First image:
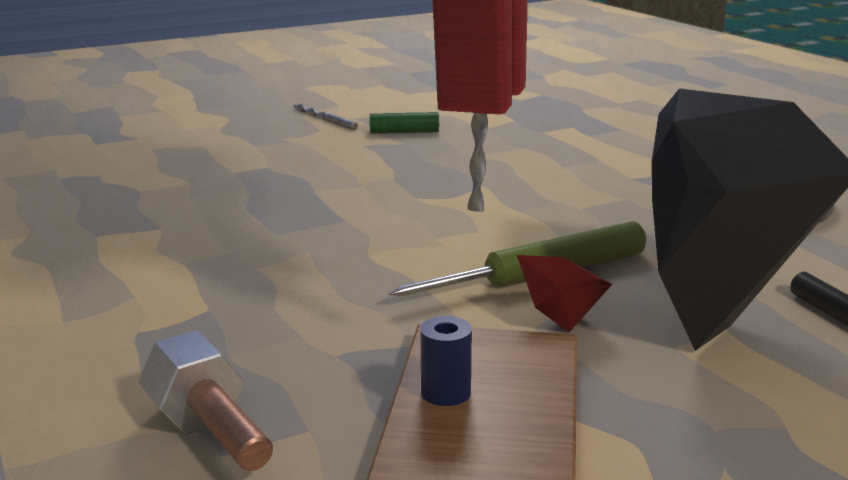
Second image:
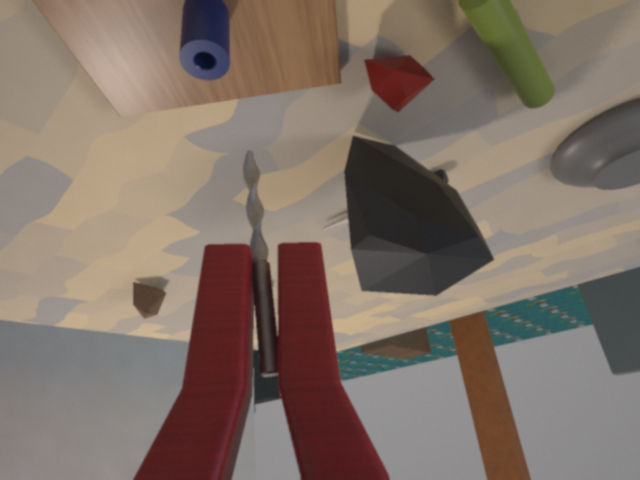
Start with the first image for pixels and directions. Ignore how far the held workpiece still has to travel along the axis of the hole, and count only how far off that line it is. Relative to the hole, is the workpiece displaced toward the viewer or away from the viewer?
Away from the viewer
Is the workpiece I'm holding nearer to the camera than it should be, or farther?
It's farther than it should be.
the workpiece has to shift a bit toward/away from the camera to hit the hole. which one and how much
toward, 9.3 mm
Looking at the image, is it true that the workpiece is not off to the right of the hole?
No
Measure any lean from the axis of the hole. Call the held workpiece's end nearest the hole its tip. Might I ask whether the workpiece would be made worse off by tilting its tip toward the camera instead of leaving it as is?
Yes
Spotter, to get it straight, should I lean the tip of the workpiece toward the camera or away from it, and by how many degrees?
Away from the camera, 3°
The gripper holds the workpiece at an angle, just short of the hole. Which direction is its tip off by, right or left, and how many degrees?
Left, 2 degrees
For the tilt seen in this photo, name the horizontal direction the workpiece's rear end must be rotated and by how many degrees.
Left, 2°
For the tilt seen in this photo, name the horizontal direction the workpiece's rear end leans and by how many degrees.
Right, 2°
